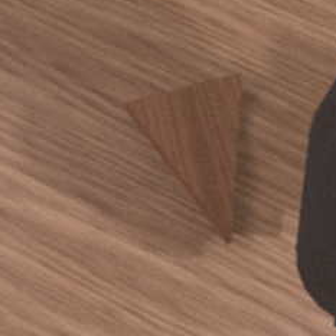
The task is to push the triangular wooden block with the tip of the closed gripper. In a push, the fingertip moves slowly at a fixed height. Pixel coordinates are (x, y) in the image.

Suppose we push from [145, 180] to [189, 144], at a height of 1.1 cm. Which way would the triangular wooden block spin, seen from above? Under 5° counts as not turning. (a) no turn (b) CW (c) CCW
a
